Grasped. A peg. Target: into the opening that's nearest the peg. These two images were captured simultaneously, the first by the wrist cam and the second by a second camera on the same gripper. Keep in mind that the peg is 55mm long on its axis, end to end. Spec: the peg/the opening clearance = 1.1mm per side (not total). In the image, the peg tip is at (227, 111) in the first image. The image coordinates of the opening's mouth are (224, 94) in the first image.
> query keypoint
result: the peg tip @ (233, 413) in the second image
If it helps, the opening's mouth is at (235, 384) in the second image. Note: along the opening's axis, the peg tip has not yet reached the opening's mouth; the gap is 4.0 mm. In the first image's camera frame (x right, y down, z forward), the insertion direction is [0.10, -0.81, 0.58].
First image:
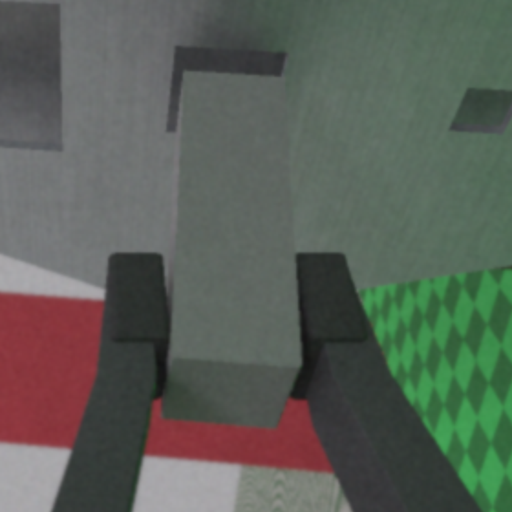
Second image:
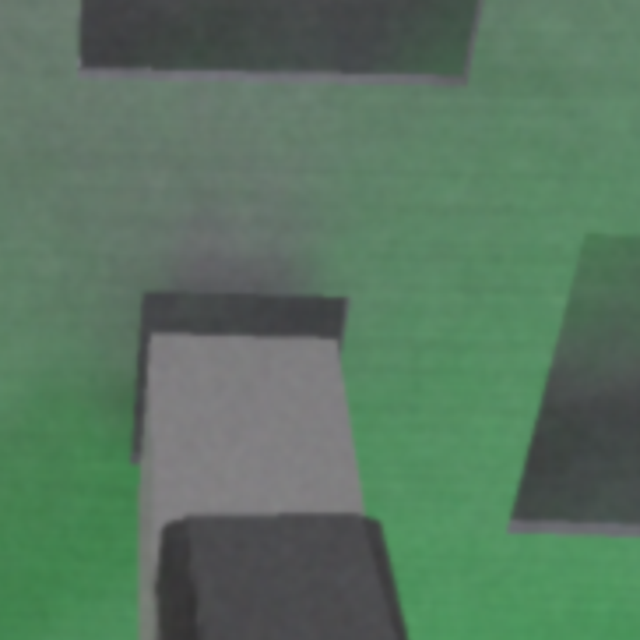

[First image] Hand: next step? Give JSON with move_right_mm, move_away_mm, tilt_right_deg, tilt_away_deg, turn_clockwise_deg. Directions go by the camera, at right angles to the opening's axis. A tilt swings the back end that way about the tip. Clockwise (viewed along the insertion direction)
{"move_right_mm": -0.5, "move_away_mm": -0.3, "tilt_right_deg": 0, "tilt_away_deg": 0, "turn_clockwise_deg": 0}
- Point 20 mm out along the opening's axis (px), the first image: (223, 179)
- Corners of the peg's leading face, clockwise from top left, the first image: (183, 69), (284, 75), (266, 151), (174, 144)
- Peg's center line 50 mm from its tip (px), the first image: (226, 364)
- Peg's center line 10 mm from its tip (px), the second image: (238, 479)
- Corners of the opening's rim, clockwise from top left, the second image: (142, 291), (350, 296), (322, 471), (130, 465)
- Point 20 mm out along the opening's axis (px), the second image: (245, 516)
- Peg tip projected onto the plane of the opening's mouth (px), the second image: (232, 389)
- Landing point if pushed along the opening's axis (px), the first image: (227, 96)
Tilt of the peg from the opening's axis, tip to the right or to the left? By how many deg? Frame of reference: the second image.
0 deg
